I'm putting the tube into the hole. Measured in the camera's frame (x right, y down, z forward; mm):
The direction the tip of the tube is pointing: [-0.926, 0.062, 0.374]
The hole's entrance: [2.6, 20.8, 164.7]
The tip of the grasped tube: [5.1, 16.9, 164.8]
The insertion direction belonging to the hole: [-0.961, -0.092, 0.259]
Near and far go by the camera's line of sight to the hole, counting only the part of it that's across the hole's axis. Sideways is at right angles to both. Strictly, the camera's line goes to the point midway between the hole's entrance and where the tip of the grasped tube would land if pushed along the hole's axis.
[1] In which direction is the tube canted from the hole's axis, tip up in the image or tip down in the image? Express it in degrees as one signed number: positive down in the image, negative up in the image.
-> 8

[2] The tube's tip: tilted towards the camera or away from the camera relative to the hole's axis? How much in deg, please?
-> 8 degrees away

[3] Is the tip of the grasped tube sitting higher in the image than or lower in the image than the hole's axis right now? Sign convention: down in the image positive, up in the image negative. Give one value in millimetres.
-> -4
